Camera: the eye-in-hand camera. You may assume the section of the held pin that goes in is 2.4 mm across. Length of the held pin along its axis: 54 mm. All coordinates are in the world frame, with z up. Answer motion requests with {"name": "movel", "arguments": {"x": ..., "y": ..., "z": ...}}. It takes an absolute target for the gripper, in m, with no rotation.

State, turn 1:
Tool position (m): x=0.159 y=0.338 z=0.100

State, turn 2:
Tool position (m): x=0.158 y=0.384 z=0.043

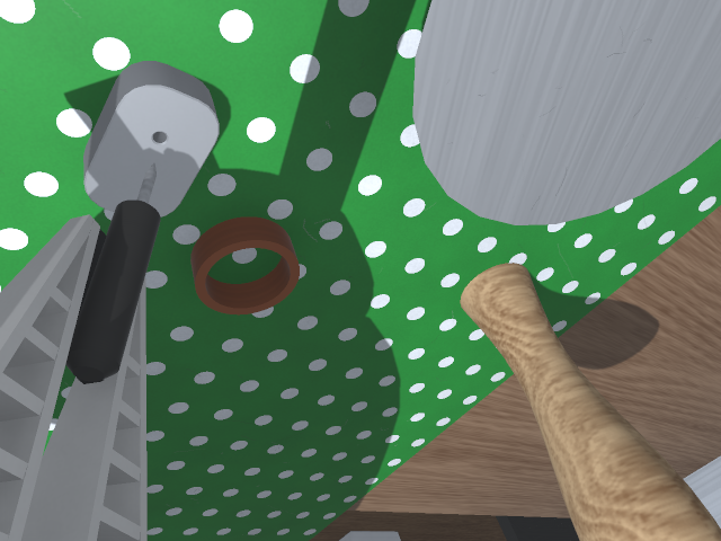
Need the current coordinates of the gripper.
x=0.158 y=0.384 z=0.043
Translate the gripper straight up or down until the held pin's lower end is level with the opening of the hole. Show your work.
Now at x=0.158 y=0.384 z=0.043
Move by x=0.000 y=0.000 z=-0.009
x: 0.158 + 0.000 = 0.158
y: 0.384 + 0.000 = 0.384
z: 0.043 - 0.009 = 0.034
Answer: {"name": "movel", "arguments": {"x": 0.158, "y": 0.384, "z": 0.034}}
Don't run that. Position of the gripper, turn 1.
x=0.159 y=0.338 z=0.100
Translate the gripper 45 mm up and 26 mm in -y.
{"name": "movel", "arguments": {"x": 0.158, "y": 0.358, "z": 0.088}}
